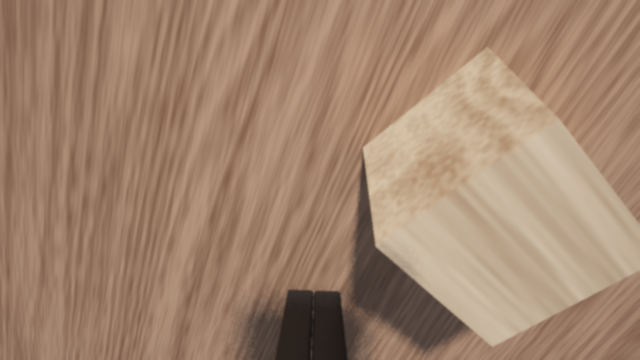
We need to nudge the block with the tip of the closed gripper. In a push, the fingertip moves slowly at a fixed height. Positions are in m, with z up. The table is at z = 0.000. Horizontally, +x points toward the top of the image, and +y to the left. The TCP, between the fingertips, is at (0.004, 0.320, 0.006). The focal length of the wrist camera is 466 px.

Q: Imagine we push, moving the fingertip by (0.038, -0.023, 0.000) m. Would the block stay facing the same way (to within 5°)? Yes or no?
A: No

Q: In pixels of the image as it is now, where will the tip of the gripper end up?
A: (422, 187)

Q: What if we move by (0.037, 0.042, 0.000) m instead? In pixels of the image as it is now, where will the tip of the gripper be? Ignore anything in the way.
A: (113, 188)

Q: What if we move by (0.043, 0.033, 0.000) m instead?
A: (149, 164)
